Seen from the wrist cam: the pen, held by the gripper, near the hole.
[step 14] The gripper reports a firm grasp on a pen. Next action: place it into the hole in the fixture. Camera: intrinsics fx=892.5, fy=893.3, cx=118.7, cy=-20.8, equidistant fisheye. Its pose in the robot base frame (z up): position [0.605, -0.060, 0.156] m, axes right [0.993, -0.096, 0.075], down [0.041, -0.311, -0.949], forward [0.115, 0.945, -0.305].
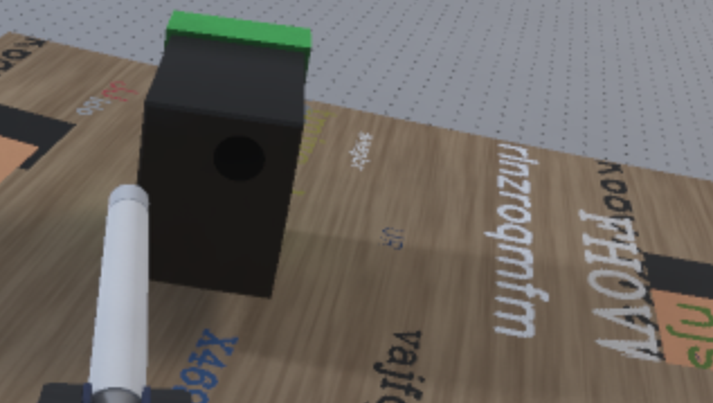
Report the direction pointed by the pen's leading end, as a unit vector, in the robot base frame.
[0.14, 0.98, -0.11]
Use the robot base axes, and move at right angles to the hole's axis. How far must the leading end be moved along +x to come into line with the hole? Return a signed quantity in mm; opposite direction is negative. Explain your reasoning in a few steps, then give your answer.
Move right ≈ 22.6 mm, along [0.95, -0.29, -0.11]
Move to the far side ≈ -4.4 mm, along [-0.10, 0.03, -0.99]
x: 22.6 × 0.95 + -4.4 × -0.1 = 21.9 mm
So: +21.9
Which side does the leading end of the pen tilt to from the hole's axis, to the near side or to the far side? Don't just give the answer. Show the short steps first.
If it were straight, the pen would be seen about 33° from end-on
It's seen about 25° from end-on
Its back end leans 33 - 25 = 8° to the near side, so its leading end points to the far side
So: far side
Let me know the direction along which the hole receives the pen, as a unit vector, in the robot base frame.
[0.29, 0.96, 0.00]
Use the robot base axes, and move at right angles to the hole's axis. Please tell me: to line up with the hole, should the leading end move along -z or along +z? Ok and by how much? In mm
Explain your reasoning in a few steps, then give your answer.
Move right ≈ 22.6 mm, along [0.95, -0.29, -0.11]
Move to the far side ≈ -4.4 mm, along [-0.10, 0.03, -0.99]
z: 22.6 × -0.11 + -4.4 × -0.99 = 1.9 mm
So: +z, 1.9 mm
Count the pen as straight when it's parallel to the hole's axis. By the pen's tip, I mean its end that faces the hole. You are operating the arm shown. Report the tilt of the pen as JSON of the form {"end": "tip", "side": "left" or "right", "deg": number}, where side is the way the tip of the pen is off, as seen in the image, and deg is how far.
{"end": "tip", "side": "left", "deg": 8}
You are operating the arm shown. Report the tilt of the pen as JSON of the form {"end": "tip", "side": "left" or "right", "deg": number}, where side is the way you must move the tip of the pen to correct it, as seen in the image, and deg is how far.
{"end": "tip", "side": "right", "deg": 8}
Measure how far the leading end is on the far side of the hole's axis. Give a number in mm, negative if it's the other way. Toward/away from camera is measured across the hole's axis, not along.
+4.4
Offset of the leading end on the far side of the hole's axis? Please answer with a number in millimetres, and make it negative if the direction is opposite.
+4.4
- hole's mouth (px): (239, 158)
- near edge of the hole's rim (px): (245, 136)
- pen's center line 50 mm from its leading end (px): (121, 320)
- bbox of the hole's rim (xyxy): [213, 135, 264, 181]
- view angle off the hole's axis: 28 degrees
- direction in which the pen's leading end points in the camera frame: [0.04, -0.19, 0.98]
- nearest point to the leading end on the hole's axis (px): (231, 208)
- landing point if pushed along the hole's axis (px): (146, 151)
